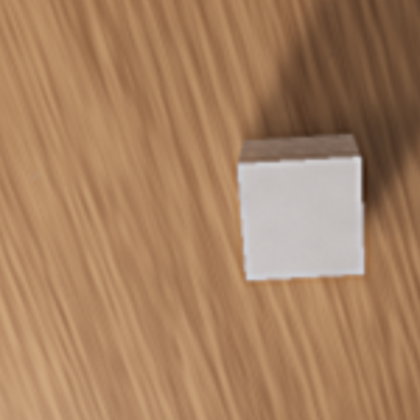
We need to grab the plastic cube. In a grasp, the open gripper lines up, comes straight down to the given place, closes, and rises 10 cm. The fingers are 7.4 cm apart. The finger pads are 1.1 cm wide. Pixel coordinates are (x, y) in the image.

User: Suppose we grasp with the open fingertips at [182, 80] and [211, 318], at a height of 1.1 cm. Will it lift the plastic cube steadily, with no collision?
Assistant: No
